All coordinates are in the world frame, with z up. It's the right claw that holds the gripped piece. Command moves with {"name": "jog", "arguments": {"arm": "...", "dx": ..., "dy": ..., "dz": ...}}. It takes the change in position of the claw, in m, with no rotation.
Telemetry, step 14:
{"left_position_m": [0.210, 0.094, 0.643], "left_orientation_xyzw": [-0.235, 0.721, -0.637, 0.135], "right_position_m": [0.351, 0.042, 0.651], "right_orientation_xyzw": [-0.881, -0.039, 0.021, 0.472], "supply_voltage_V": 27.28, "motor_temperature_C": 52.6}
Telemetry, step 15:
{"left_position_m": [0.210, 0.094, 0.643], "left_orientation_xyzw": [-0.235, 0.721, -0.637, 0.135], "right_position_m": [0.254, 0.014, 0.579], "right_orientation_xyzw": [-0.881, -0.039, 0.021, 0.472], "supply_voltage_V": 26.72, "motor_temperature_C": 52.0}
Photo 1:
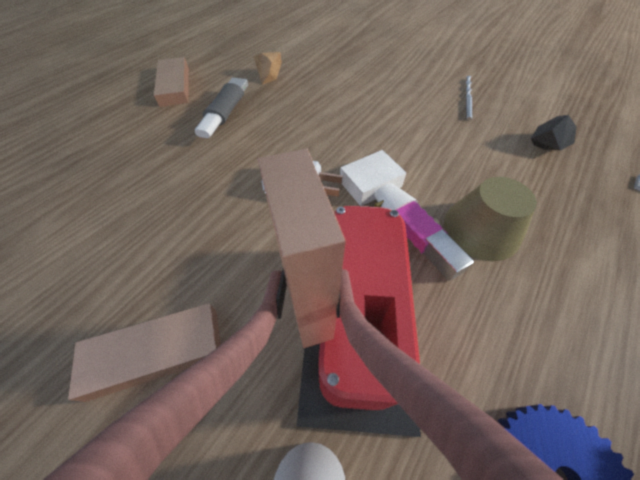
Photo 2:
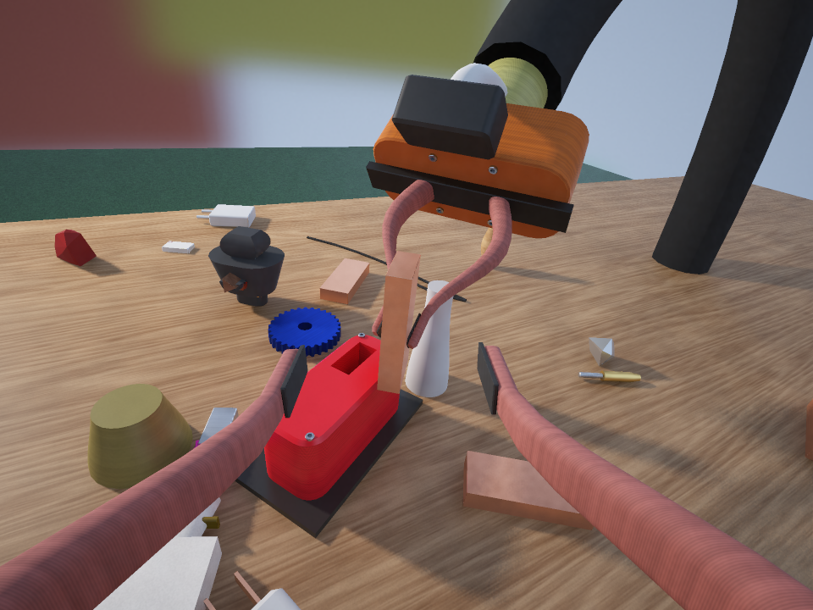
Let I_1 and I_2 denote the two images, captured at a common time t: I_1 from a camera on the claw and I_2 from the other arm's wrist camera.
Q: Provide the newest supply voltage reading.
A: 26.72 V
